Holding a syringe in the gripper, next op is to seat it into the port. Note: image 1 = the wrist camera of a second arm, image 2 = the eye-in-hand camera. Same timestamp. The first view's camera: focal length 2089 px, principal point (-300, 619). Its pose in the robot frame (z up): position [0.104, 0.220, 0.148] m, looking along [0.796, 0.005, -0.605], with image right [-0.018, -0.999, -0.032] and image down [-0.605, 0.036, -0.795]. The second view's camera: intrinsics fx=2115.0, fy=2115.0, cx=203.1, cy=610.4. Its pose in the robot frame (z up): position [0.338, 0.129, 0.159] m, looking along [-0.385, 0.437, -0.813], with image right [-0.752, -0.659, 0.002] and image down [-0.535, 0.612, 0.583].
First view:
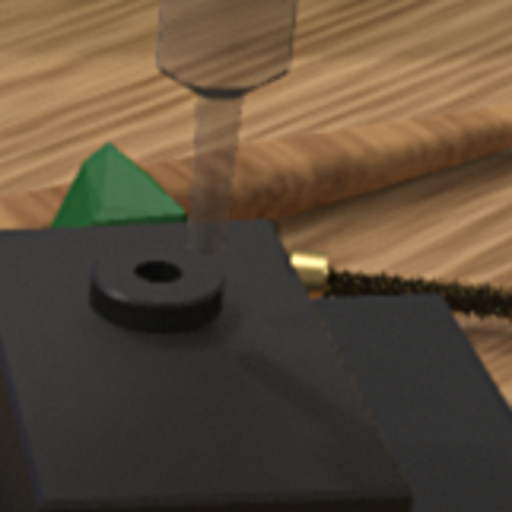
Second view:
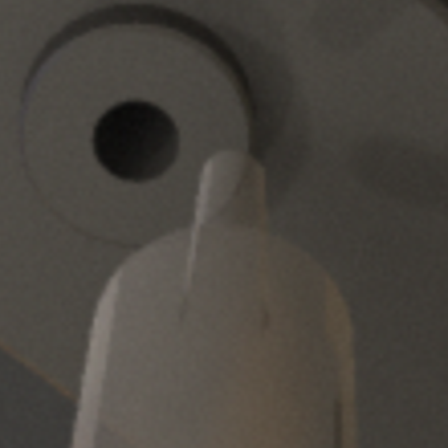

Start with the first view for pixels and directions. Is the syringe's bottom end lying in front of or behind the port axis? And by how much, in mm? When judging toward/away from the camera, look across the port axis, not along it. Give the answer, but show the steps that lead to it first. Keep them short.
The first view: tip at (206, 247), port at (158, 271)
The second view: tip at (233, 180), port at (136, 141)
Let g be the gap along the axis, d the offset away from the first view's camera, and s the offset to the right in the first view
s ≈ 4.7 mm
In the first view it looks 2.9 mm out along the axis: 0.89 g + 0.46 d - 0.01 s = 2.9
In the second view it looks 1.8 mm out along the axis: 0.39 g - 0.72 d - 0.57 s = 1.8
Solving: g = 5.1 mm, d = -3.5 mm
Final answer: 3.5 mm in front

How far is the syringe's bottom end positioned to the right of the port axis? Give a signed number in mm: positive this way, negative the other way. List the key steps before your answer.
Tip at (206, 247), port at (158, 271)
Gap along the axis ≈ 5.1 mm
Pushed straight in, it lands at (200, 290)
Its miss has a component of 44.1 px to the right
Scale that way ≈ 9.47 px/mm
Offset = 44.1 / 9.47 = 4.7 mm
Final answer: 4.7

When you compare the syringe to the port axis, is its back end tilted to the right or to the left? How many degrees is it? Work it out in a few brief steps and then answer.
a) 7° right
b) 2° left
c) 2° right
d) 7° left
Tip at (206, 247)
20 mm back along its center line: (222, 64)
If it were straight, that would be at (229, 66)
The difference has a component of 6.5 px to the left
At about 10.26 px/mm, that's 6.5 / 10.26 = 0.6 mm
Its back end leans asin(0.6 / 20) = 2° that way, so its tip points to the right
Final answer: b

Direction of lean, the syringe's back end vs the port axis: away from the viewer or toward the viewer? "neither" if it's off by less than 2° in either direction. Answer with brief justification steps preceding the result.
Tip at (206, 247)
20 mm back along its center line: (222, 64)
If it were straight, that would be at (229, 66)
The difference has a component of 2.0 px away from the viewer
At about 3.93 px/mm, that's 2.0 / 3.93 = 0.5 mm
Its back end leans asin(0.5 / 20) = 1° that way, so its tip points toward the viewer
Final answer: neither
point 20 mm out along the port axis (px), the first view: (178, 97)
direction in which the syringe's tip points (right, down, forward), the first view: [0.06, 0.81, 0.58]
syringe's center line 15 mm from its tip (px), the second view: (225, 298)
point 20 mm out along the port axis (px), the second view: (126, 294)
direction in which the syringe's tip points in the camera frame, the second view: [0.04, -0.58, 0.81]
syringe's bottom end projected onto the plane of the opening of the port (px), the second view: (232, 145)

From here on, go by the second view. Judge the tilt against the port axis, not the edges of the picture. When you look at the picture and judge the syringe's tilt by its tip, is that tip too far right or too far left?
The tip is too far right.

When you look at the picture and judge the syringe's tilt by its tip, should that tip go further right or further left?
The tip should go further left.
